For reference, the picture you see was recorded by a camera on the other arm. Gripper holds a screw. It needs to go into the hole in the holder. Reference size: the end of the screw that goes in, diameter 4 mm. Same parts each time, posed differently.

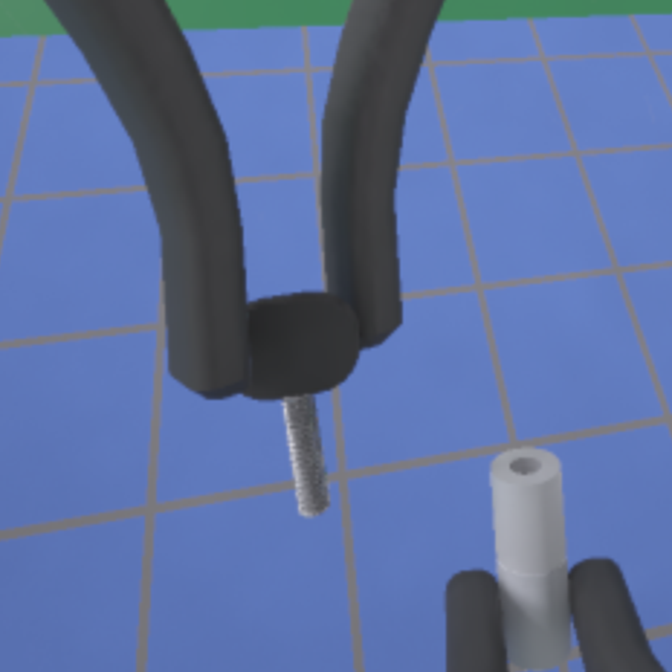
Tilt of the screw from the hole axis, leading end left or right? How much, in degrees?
Right, 4°
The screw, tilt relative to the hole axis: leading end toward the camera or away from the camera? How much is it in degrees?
Away, 4°
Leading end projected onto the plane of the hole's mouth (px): (315,518)

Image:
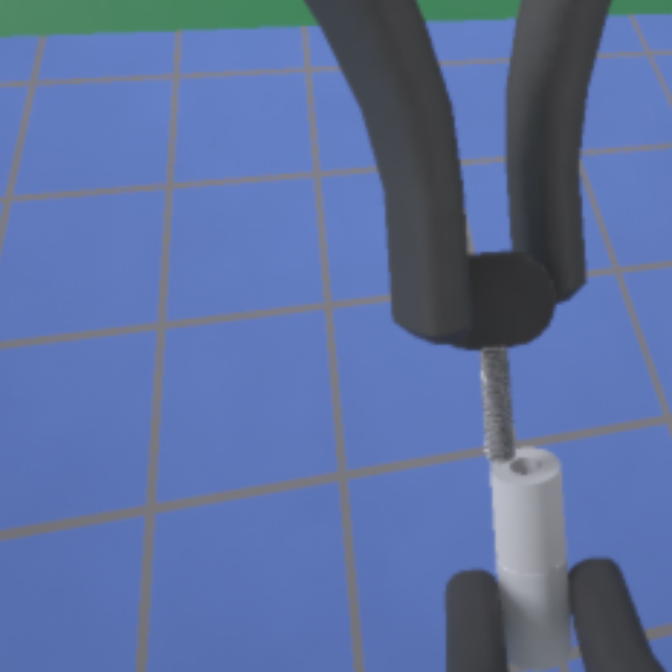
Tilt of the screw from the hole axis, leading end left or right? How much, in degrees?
0°
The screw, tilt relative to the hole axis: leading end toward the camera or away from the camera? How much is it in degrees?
0°
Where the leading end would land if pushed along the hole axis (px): (502,477)

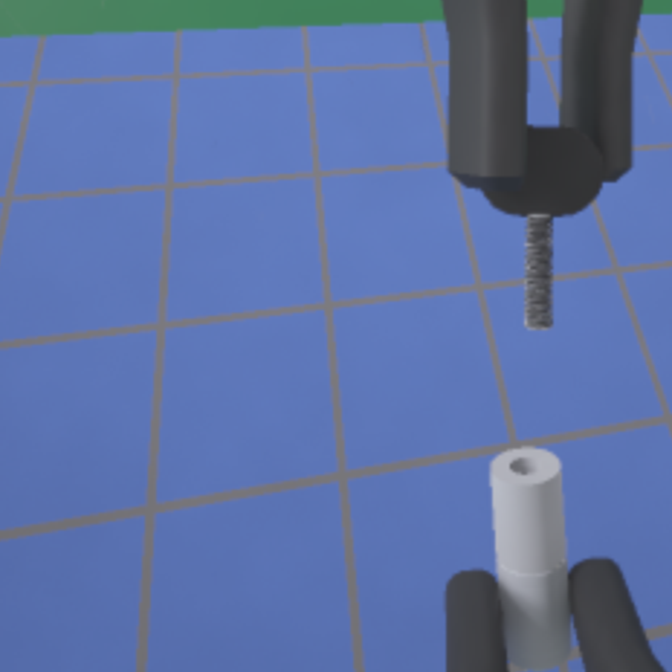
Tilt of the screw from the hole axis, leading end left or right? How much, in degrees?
Left, 5°
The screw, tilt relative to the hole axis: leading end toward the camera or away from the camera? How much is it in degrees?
Toward, 4°
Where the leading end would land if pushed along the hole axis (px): (547,469)

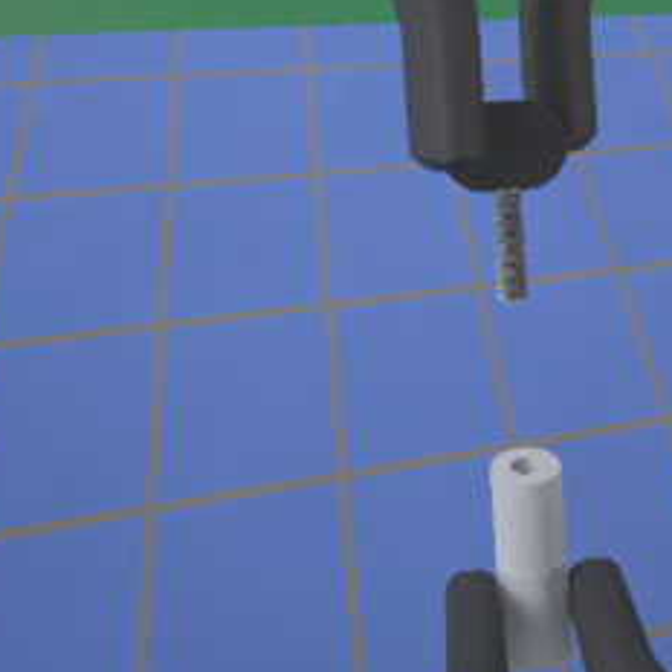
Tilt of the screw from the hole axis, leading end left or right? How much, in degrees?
0°
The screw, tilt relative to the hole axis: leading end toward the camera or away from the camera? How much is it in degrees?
0°
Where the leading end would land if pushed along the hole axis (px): (525,465)

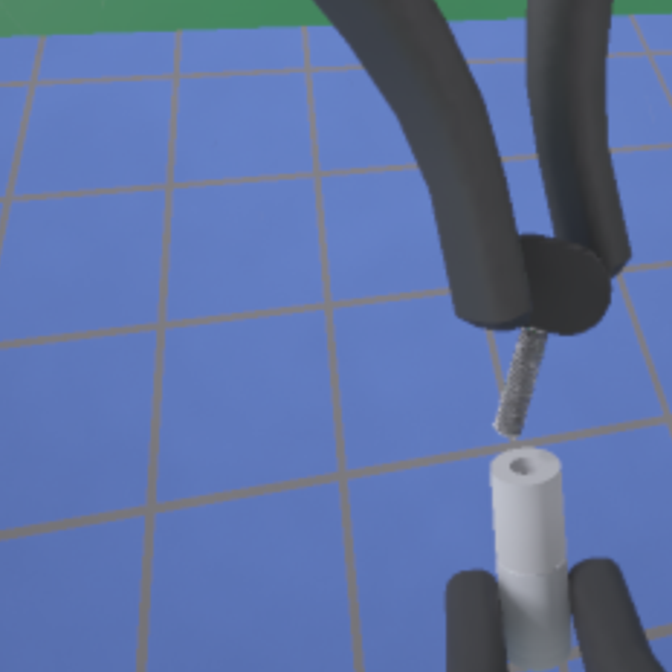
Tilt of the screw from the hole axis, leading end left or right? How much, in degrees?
Left, 19°
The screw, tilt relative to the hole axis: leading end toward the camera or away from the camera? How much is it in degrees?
Away, 1°
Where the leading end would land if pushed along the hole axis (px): (509,465)

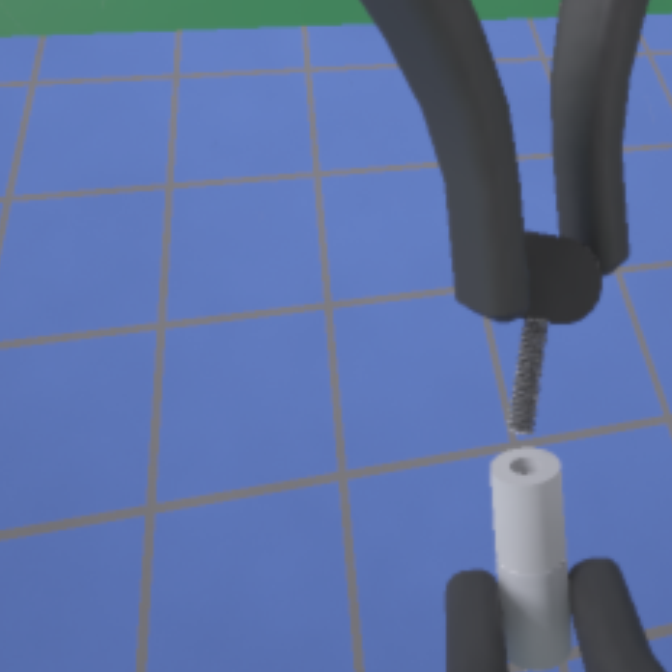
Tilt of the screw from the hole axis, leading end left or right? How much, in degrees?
Left, 13°
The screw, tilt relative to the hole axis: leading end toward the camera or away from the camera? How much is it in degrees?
Toward, 13°
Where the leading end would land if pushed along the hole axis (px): (522,457)

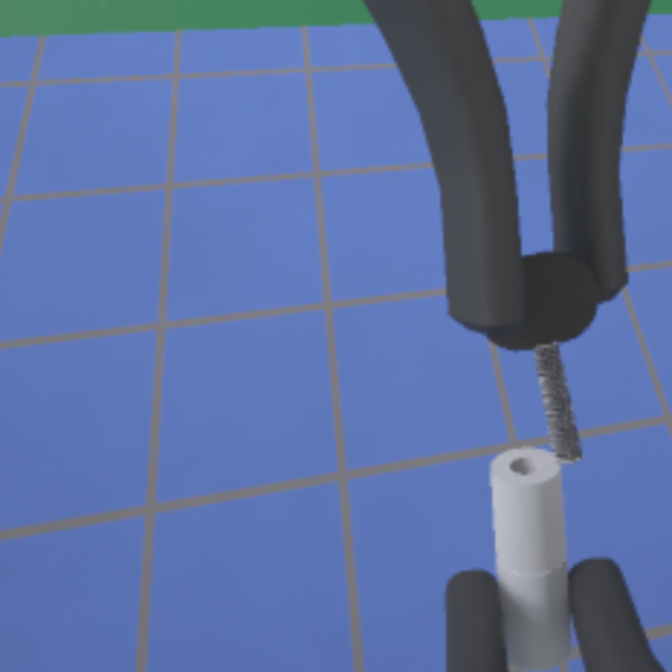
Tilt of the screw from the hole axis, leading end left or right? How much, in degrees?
Right, 8°
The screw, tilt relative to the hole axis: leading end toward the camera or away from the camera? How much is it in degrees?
Toward, 10°
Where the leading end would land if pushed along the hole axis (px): (569,469)

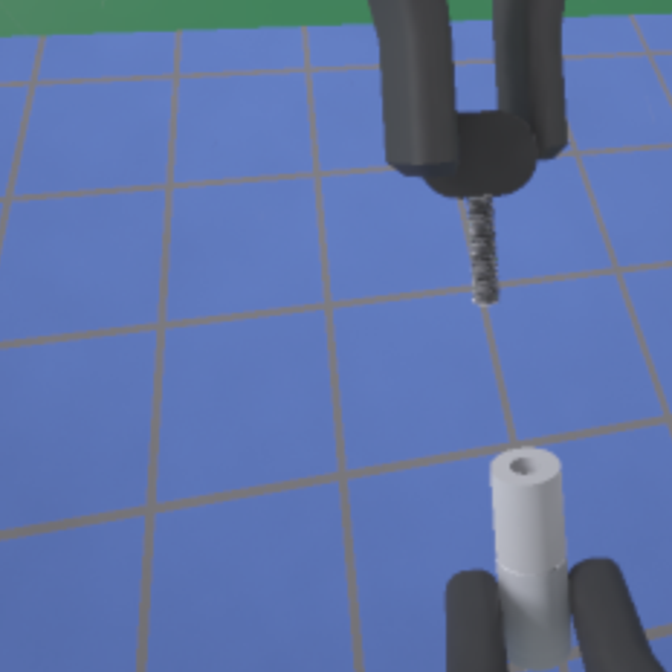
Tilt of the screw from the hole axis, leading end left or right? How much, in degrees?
0°
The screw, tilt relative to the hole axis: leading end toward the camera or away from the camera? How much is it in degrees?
Toward, 2°
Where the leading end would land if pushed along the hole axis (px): (496,451)
